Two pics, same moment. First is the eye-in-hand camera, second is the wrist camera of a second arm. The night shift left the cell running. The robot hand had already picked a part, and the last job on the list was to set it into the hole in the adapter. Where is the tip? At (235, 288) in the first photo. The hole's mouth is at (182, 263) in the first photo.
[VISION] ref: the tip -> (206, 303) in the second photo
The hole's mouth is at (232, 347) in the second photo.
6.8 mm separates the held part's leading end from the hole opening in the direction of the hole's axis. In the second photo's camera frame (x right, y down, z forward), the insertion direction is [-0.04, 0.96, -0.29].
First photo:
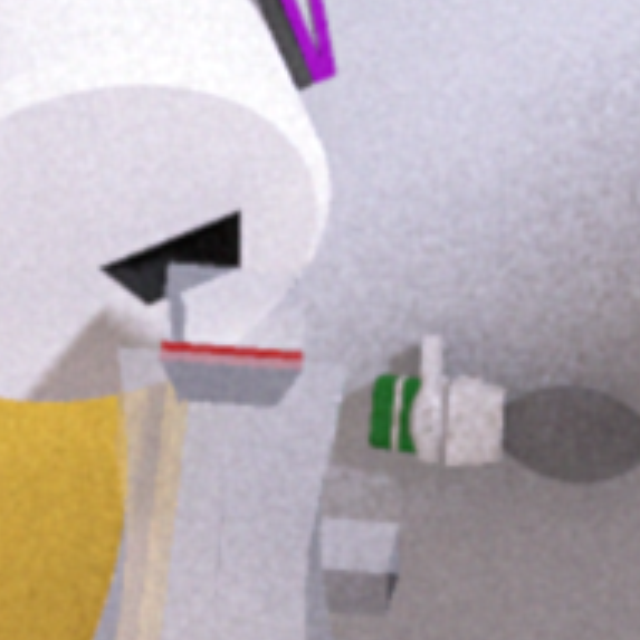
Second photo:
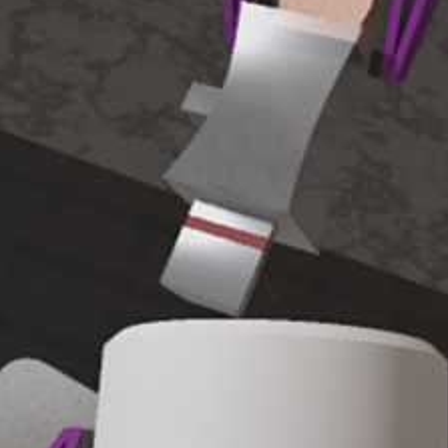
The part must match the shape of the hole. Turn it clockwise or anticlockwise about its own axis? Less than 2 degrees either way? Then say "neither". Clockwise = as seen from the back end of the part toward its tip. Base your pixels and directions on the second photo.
anticlockwise
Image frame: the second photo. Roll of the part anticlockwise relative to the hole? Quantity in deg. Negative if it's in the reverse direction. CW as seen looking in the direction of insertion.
-20
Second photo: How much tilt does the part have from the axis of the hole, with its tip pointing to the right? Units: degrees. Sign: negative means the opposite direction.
-19
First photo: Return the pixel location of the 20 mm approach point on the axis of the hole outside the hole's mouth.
(229, 400)
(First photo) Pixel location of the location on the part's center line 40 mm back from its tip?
(213, 633)
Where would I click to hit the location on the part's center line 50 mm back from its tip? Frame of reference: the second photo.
(318, 40)
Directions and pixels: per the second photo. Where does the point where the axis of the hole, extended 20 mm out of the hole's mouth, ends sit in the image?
(240, 226)
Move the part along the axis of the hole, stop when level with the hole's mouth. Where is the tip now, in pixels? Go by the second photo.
(202, 345)
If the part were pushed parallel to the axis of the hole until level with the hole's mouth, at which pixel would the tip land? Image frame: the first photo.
(219, 244)
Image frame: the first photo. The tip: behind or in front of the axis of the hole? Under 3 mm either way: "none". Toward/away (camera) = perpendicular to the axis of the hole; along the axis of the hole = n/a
none
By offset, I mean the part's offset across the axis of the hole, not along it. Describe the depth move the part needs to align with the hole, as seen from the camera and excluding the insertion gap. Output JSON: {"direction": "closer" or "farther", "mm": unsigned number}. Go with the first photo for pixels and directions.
{"direction": "farther", "mm": 0.9}
